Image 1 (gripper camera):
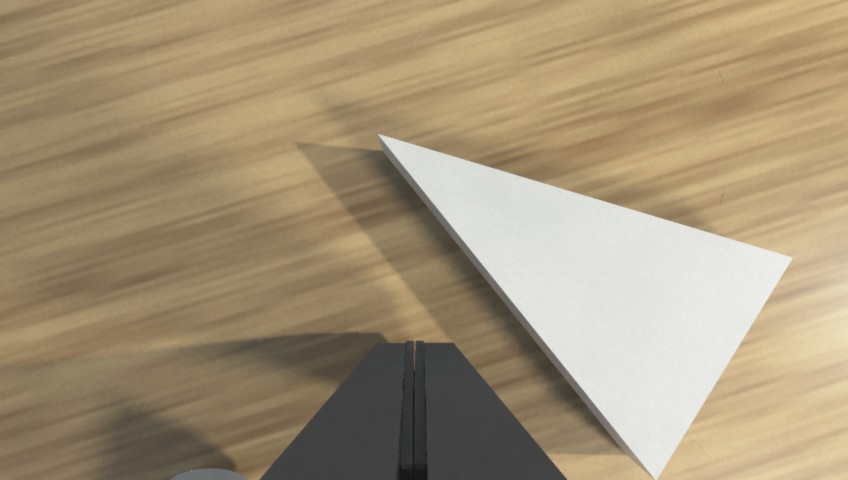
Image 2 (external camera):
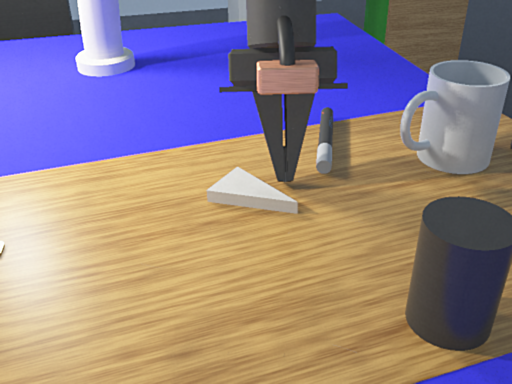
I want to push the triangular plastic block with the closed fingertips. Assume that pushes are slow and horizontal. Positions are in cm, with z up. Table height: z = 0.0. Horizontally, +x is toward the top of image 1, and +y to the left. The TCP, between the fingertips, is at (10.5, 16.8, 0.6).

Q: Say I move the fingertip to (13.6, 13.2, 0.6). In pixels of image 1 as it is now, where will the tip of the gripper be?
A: (577, 231)

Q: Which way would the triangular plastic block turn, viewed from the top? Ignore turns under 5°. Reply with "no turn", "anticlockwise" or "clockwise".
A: clockwise

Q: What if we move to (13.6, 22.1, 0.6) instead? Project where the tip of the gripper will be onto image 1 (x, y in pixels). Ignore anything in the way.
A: (178, 231)

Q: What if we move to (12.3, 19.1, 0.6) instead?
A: (310, 289)
